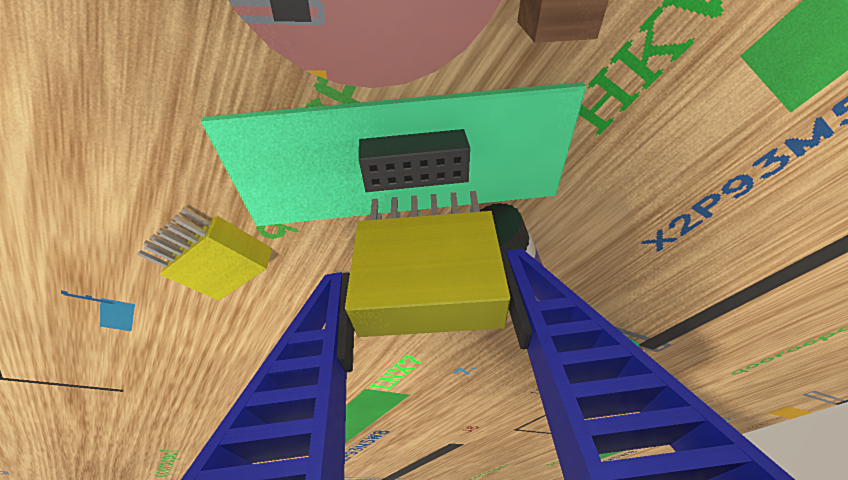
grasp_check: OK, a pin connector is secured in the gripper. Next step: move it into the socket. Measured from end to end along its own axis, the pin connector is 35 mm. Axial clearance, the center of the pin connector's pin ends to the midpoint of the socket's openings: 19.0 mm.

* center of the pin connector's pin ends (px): (424, 204)
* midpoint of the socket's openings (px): (416, 171)
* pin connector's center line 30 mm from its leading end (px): (428, 299)
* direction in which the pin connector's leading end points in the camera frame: [-0.02, -0.73, 0.68]
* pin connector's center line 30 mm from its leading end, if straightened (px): (438, 298)
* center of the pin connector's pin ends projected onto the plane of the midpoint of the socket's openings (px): (418, 162)

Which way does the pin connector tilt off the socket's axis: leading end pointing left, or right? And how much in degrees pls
right, 4.3 degrees

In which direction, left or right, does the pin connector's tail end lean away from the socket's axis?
left

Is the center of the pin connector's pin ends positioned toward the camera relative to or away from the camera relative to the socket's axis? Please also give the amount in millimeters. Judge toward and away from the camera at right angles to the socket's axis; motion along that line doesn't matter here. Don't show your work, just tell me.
toward, 3.2 mm

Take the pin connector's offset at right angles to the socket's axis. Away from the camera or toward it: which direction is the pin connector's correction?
Away from the camera.

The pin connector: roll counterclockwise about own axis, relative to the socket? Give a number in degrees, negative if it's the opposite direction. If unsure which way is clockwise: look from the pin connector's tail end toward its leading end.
+2.0
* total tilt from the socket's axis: 4.3 degrees
